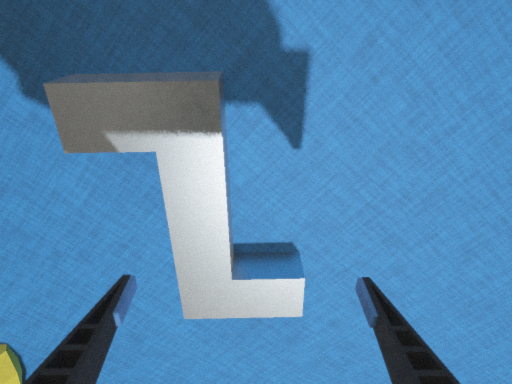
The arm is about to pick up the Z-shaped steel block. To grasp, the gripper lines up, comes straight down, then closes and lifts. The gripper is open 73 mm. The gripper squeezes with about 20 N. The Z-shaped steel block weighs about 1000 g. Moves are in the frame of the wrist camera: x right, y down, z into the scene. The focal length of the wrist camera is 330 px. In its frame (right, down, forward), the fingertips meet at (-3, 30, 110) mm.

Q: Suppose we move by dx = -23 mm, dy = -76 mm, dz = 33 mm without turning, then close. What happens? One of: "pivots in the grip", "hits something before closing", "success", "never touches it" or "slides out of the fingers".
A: hits something before closing
